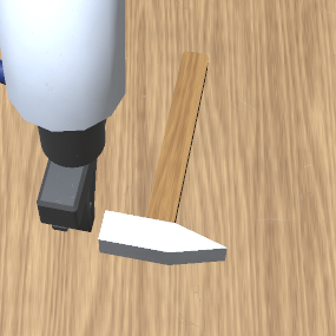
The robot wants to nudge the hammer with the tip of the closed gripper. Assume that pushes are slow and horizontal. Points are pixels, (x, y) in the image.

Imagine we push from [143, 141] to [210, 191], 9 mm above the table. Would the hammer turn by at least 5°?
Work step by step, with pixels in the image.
In the image, it goes mostly right.
The center of mass is at [154, 230].
The push's line passes above the center of mass.
Pushing right, above the center of mass, turns it clockwise.
Answer: Yes
